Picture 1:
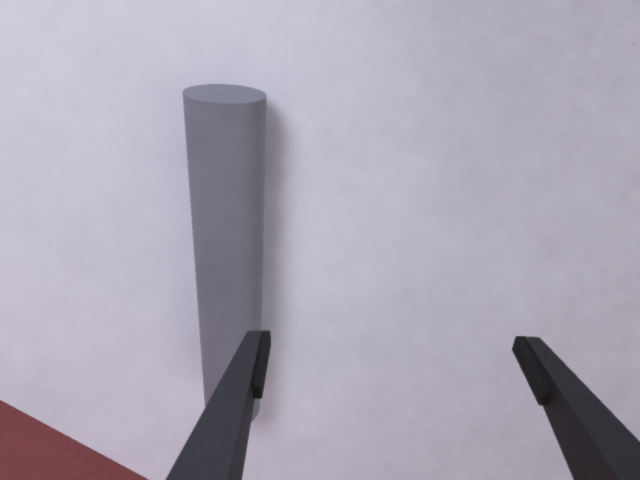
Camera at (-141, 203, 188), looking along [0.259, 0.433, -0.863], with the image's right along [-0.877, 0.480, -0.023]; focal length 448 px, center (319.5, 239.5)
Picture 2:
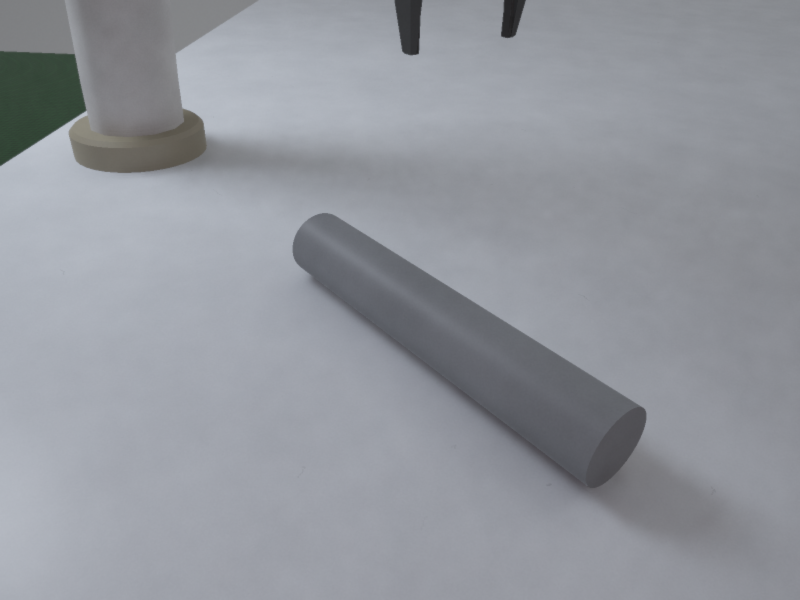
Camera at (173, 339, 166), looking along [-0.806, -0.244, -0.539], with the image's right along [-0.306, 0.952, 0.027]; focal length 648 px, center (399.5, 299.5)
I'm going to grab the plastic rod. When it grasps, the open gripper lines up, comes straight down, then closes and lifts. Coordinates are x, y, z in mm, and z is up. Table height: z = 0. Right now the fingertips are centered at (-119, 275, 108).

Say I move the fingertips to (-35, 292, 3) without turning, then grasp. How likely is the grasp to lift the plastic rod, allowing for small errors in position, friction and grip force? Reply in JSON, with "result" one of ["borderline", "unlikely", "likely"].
{"result": "likely"}

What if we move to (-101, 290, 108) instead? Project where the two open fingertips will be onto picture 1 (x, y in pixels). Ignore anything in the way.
(243, 397) and (462, 402)

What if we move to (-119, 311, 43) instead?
(337, 282) and (481, 285)
